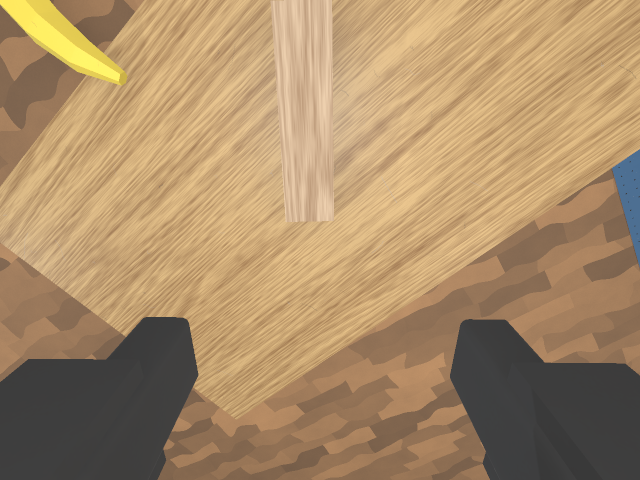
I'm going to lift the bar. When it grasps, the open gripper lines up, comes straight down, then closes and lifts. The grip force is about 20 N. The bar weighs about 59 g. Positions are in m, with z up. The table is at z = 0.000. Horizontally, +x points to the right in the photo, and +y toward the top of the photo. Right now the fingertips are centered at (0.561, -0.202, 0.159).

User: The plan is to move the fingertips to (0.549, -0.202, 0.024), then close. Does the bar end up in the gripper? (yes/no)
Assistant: no

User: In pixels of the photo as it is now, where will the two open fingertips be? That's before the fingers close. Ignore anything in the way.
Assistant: (251, 215) and (361, 215)

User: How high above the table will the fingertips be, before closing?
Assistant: 0.024 m

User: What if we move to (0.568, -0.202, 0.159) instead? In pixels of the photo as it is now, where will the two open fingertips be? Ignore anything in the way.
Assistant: (217, 349) and (478, 351)

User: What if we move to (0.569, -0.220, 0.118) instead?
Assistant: (255, 317) and (430, 318)

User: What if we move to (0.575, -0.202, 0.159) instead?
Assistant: (243, 349) and (505, 351)

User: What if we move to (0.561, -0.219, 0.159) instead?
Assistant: (202, 393) and (445, 395)

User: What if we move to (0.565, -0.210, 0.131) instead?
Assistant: (235, 317) and (433, 318)

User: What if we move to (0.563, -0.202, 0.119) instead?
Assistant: (236, 283) and (422, 284)

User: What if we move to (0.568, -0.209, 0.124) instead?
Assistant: (248, 303) and (437, 305)

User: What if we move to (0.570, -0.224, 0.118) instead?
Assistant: (257, 326) and (431, 327)
